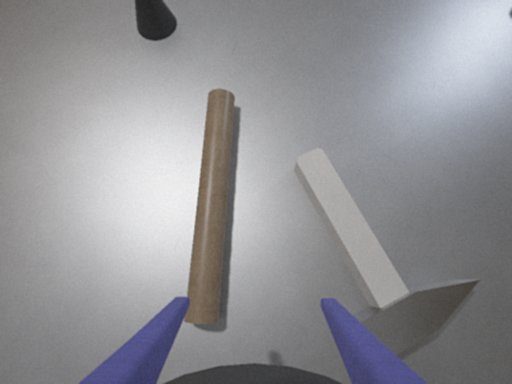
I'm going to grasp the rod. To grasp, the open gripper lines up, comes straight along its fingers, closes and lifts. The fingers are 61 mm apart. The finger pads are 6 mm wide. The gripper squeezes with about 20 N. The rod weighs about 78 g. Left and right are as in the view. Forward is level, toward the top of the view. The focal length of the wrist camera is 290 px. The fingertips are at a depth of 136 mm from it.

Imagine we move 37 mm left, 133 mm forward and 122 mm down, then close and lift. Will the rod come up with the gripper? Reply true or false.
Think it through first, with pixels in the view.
Open fingertips: [187, 150] and [248, 150]
Their height above the table: 8 mm
Way in: clear.
The fingers overlap it by 22 mm from their tips.
Width at the pads: 27 mm
Once gripped, the pads press on it head-on.
Weight: about 78 g
Center of mass: [212, 196]
The pads can hold that.
Answer: true
